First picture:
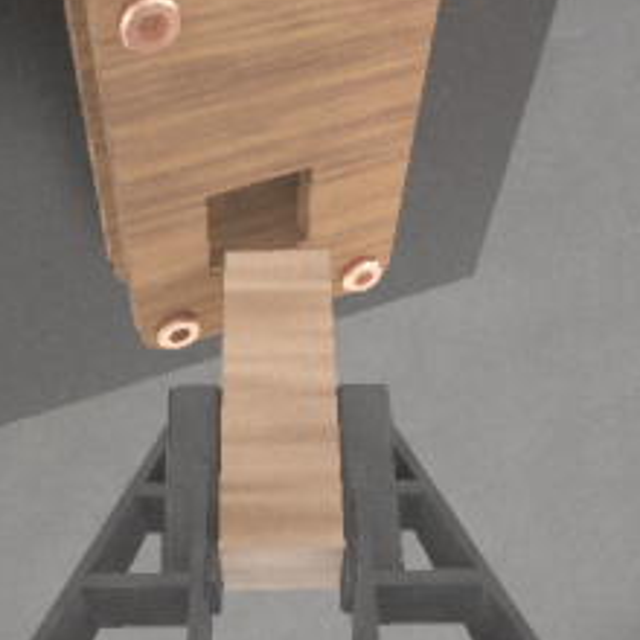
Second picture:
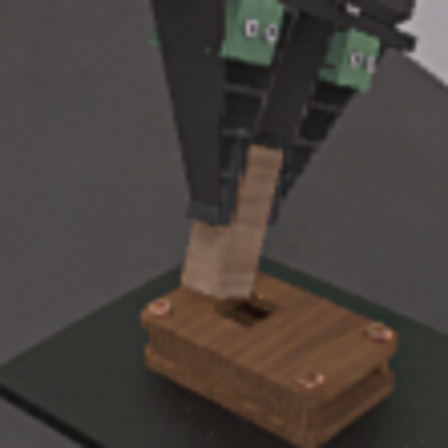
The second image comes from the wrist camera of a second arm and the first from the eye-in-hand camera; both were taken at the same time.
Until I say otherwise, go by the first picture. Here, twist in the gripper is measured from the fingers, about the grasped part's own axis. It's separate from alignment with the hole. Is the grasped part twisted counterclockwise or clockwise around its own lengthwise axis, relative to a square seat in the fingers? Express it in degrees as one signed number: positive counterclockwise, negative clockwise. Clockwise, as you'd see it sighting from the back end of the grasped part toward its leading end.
0.0

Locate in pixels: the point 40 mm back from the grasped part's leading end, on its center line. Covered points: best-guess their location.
(281, 540)

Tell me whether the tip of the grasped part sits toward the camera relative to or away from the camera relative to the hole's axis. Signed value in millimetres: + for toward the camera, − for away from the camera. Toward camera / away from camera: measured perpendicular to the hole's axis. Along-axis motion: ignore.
-10.5

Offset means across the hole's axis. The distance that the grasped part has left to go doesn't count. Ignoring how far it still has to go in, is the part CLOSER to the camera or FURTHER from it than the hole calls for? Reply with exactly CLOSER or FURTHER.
FURTHER

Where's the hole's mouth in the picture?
(260, 221)

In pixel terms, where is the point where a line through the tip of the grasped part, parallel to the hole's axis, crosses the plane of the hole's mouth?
(269, 266)

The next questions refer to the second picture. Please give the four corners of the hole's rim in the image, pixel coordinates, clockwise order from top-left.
(209, 310), (244, 290), (283, 307), (248, 328)

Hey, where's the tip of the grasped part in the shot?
(215, 289)

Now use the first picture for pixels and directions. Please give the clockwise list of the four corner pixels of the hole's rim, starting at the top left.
(207, 197), (312, 168), (306, 242), (210, 270)

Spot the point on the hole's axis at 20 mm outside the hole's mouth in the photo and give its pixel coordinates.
(317, 329)

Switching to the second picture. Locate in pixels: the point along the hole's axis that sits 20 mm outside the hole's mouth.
(245, 248)

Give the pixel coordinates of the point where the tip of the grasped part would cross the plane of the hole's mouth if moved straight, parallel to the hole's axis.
(216, 298)

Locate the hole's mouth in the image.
(246, 308)

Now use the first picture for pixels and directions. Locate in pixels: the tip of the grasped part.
(277, 281)

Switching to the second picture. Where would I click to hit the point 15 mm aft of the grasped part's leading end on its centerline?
(226, 240)

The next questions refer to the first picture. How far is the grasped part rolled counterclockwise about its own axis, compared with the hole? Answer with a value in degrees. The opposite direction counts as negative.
2.2

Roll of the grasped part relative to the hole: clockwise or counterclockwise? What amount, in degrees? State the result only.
counterclockwise, 2.2°

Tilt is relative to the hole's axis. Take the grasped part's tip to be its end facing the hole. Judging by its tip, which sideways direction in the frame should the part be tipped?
Left

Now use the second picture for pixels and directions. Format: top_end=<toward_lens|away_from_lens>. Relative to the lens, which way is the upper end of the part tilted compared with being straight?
top_end=away_from_lens

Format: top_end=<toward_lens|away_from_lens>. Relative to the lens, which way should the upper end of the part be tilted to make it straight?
top_end=toward_lens
